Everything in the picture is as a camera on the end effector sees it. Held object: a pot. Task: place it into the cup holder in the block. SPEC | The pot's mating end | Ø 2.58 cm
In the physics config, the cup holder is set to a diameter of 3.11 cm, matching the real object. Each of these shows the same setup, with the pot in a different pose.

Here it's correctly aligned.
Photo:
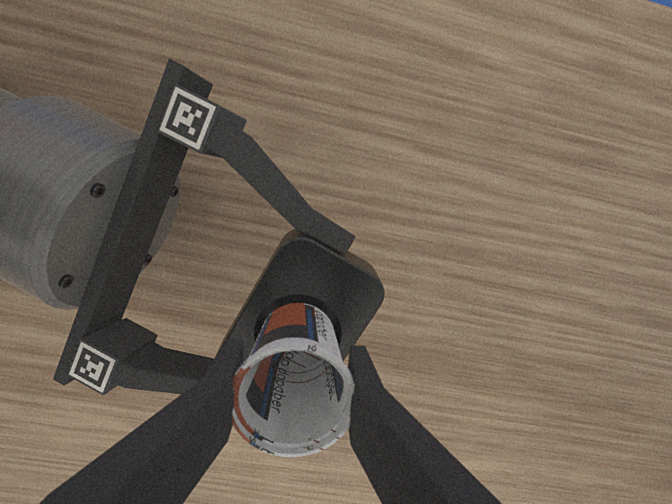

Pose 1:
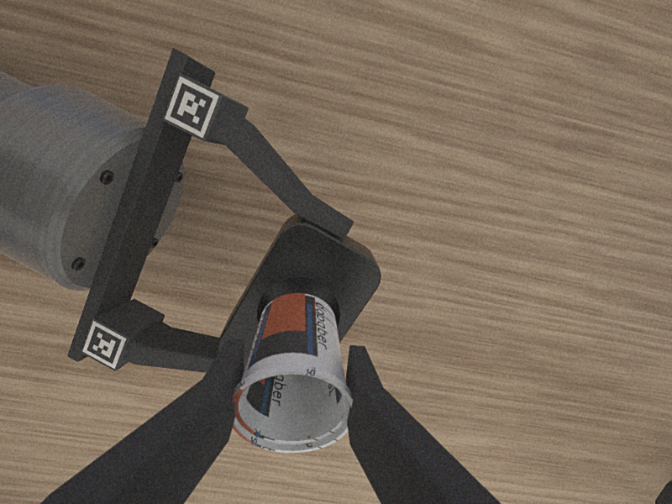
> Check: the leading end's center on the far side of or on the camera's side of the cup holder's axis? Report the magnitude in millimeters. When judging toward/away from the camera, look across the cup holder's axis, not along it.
camera's side, 2.8 mm

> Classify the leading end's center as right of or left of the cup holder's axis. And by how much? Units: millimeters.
right, 0.1 mm

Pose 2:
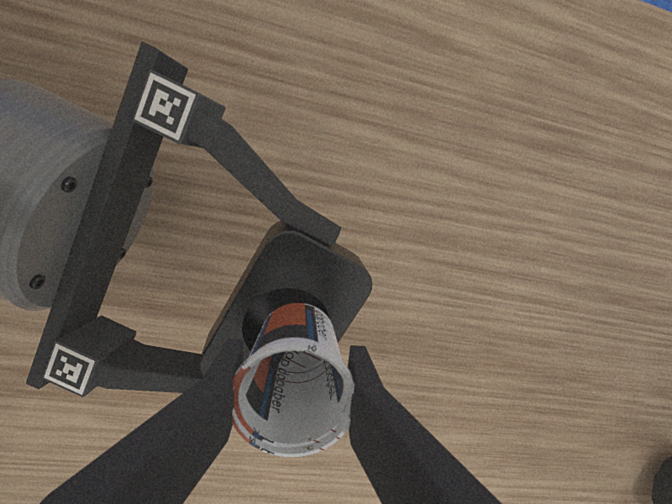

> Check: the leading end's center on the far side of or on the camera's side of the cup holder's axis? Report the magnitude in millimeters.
far side, 2.6 mm

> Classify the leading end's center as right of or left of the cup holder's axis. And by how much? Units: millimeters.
right, 3.6 mm

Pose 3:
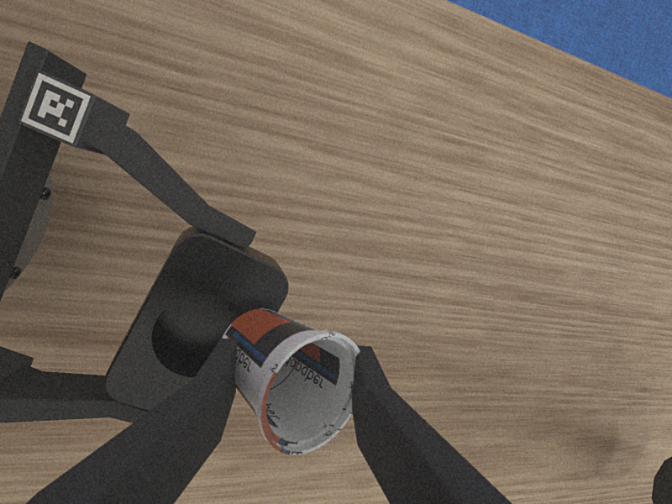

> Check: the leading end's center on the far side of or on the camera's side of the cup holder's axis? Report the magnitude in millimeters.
far side, 3.0 mm

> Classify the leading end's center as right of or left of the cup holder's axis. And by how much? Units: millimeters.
right, 17.3 mm
